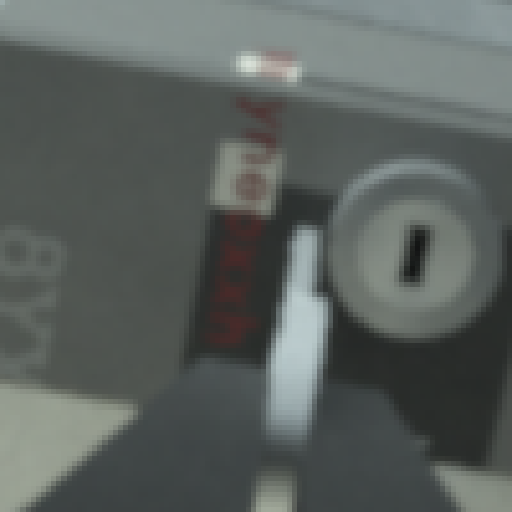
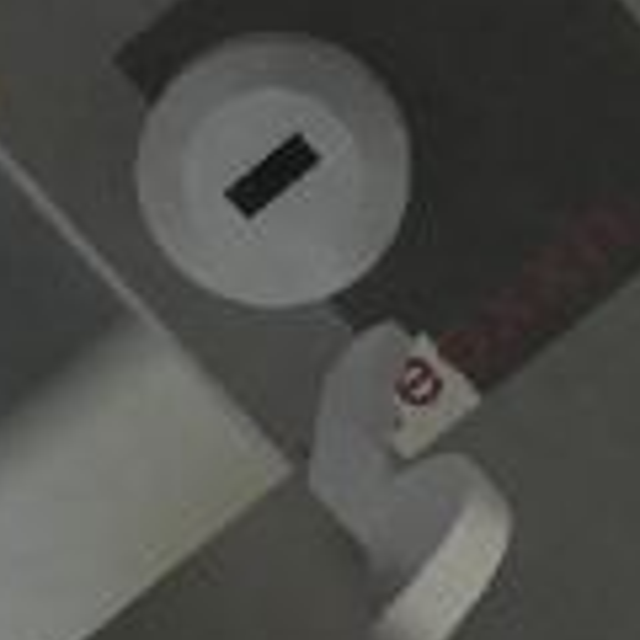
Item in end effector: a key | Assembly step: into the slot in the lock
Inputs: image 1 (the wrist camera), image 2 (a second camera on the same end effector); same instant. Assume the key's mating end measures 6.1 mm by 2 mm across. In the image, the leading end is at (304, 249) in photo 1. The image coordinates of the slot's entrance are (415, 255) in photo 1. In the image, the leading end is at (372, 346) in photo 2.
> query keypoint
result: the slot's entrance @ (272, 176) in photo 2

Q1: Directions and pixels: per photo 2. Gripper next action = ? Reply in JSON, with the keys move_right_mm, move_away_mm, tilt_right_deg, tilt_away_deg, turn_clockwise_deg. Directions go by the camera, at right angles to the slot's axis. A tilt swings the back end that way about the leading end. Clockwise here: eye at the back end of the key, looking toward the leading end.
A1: {"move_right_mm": -8.5, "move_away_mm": -8.0, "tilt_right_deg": 0, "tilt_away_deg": 0, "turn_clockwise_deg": 0}
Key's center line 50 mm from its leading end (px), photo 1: (278, 459)
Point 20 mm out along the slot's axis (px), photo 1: (419, 323)
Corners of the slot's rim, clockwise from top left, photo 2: (222, 192), (297, 130), (322, 159), (248, 221)
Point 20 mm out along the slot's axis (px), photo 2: (249, 261)
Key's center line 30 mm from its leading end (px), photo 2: (352, 516)
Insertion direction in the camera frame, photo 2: [0.01, -0.22, 0.98]
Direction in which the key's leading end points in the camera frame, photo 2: [0.01, -0.22, 0.98]
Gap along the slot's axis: 7.5 mm
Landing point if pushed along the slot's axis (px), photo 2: (376, 311)
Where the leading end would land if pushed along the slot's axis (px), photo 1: (307, 226)
